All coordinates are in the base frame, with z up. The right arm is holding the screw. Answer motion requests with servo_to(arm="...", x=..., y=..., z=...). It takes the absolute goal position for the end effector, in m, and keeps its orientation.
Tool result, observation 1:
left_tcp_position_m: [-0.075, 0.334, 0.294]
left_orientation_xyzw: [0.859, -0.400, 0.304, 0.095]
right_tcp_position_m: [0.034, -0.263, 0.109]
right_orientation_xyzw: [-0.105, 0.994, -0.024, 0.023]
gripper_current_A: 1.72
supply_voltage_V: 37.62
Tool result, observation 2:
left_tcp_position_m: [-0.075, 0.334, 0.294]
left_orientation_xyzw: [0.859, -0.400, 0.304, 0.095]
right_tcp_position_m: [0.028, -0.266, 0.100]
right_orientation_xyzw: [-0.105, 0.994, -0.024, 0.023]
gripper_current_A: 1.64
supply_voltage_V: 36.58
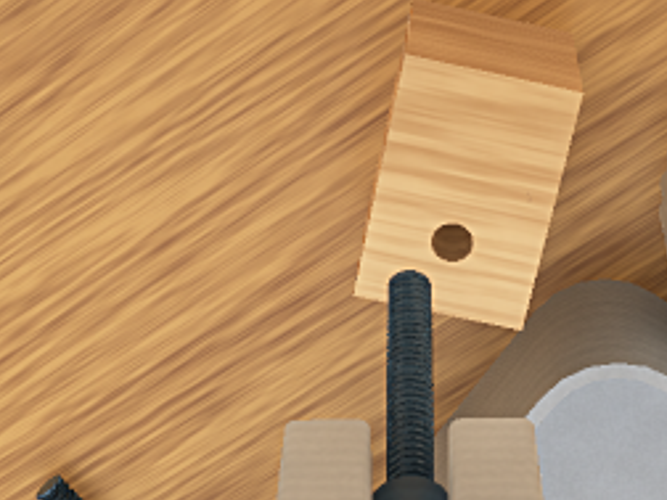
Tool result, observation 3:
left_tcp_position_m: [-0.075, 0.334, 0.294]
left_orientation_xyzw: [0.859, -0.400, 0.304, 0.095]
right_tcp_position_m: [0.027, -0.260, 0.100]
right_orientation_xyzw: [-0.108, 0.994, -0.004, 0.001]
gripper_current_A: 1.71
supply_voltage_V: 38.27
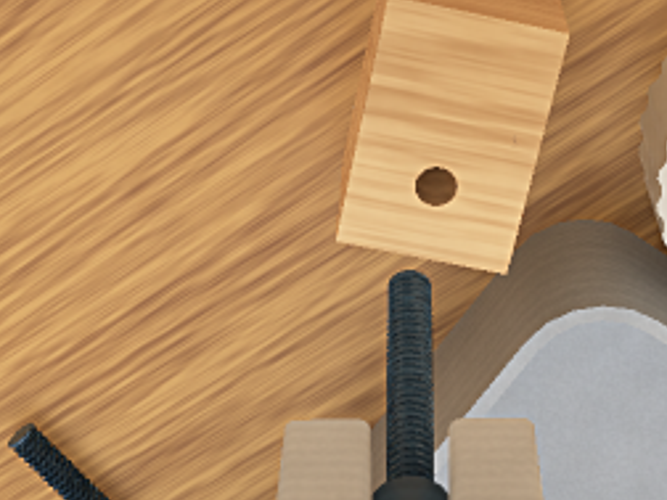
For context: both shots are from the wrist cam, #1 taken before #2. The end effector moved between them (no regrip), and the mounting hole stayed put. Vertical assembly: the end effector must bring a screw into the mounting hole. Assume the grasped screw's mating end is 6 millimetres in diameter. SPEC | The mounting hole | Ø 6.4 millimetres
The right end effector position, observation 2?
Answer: [0.028, -0.266, 0.100]

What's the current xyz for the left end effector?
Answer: [-0.075, 0.334, 0.294]

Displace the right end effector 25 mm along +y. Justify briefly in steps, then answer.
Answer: Now at [0.027, -0.260, 0.100]
Move by [0.000, 0.025, 0.000]
x: 0.027 + 0.000 = 0.027
y: -0.260 + 0.025 = -0.235
z: 0.100 + 0.000 = 0.100
Answer: servo_to(arm="right", x=0.027, y=-0.235, z=0.100)
